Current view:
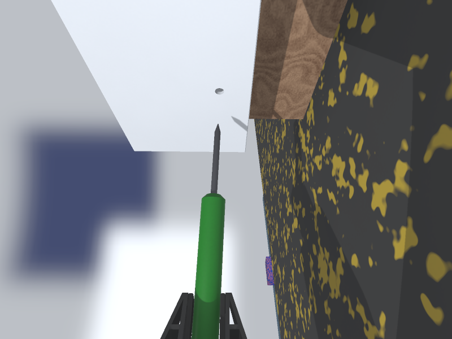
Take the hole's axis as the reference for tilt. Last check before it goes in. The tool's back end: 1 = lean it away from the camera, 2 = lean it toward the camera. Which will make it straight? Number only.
2
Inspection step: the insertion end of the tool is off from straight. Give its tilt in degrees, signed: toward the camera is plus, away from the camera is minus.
9°
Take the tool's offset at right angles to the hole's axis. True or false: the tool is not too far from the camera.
False
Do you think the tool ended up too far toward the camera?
No
